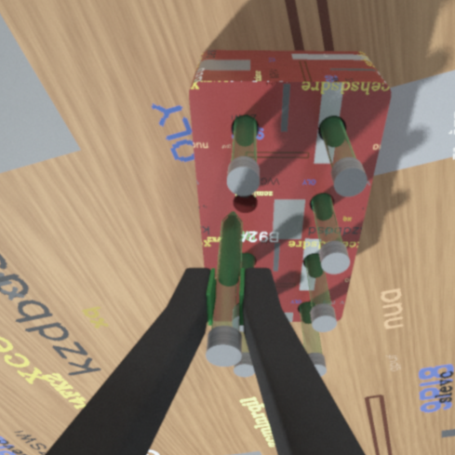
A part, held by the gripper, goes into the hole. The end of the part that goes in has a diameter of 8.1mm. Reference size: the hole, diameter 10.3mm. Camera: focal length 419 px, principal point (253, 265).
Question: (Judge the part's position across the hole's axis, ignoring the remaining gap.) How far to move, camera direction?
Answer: 1.5 mm away from the camera.

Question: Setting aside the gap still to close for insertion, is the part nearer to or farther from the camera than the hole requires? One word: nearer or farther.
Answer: nearer
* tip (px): (232, 213)
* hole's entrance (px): (245, 202)
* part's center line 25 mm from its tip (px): (230, 254)
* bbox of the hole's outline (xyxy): [232, 192, 257, 213]
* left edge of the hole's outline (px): (232, 202)
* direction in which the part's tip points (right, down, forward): [0.00, -0.66, 0.75]
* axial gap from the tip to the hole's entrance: 10.2 mm
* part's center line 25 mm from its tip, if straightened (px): (230, 254)
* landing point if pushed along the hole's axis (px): (233, 199)
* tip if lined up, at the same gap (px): (245, 216)
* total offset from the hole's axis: 5.0 mm
